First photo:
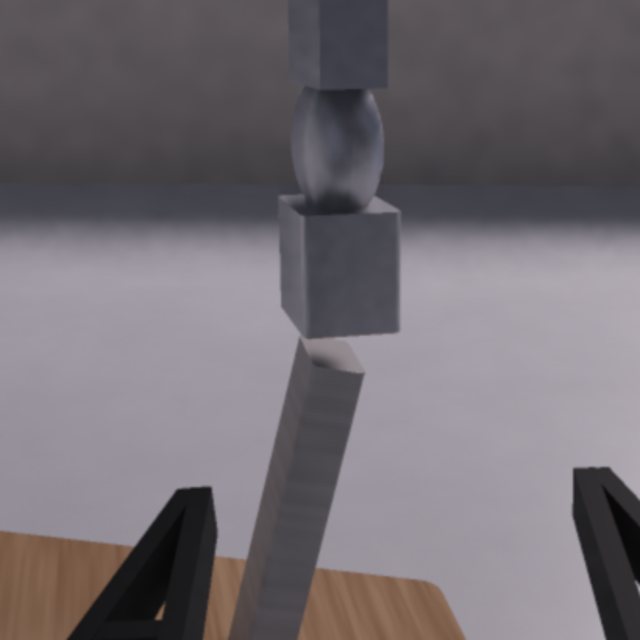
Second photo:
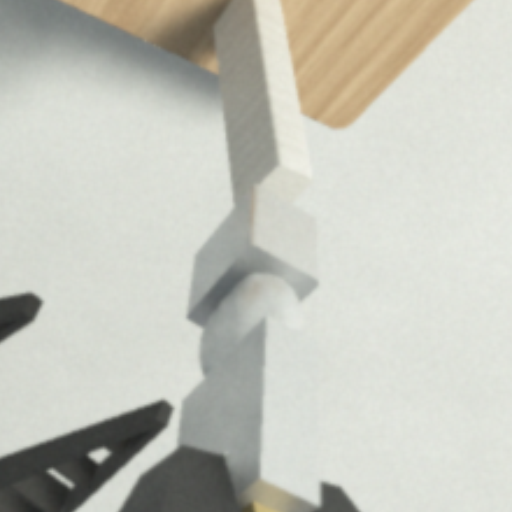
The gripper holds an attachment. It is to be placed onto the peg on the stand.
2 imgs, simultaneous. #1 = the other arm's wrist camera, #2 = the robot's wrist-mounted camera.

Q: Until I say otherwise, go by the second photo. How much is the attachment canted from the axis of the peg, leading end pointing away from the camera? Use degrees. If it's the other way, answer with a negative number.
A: 12
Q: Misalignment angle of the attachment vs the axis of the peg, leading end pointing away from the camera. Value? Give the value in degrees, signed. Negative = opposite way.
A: 12
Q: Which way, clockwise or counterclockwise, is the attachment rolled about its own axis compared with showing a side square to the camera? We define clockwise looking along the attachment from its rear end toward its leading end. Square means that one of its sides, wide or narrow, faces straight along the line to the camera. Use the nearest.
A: Clockwise
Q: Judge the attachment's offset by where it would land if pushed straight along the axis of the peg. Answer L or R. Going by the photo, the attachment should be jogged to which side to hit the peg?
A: R
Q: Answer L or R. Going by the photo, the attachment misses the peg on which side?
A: L
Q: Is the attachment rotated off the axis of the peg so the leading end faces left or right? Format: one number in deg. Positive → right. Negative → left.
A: 6
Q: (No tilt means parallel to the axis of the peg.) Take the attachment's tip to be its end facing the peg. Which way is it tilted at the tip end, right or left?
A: right
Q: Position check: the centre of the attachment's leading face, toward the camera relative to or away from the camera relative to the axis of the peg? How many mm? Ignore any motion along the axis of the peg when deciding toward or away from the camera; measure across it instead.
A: Away, 2.7 mm
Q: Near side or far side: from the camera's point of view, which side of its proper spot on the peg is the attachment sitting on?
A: Far side
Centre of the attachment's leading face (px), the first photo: (338, 319)
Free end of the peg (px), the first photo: (331, 353)
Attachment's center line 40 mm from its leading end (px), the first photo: (335, 66)
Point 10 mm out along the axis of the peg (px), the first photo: (345, 296)
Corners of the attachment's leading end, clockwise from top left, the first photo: (279, 306), (368, 301), (401, 333), (303, 340)
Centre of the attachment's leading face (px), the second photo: (254, 238)
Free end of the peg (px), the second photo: (272, 197)
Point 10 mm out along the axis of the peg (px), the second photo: (278, 235)
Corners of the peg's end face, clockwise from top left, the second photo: (279, 164), (315, 179), (267, 228), (232, 214)
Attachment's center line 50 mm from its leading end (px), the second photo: (242, 428)
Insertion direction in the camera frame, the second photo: [0.00, -0.85, 0.53]
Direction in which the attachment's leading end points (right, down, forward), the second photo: [0.16, -0.73, 0.66]
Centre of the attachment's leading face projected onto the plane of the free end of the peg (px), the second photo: (250, 210)
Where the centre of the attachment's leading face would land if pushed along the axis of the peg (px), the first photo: (327, 362)
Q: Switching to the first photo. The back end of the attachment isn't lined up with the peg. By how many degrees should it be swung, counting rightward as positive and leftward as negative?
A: +14°
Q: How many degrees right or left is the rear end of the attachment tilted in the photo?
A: 14° left.
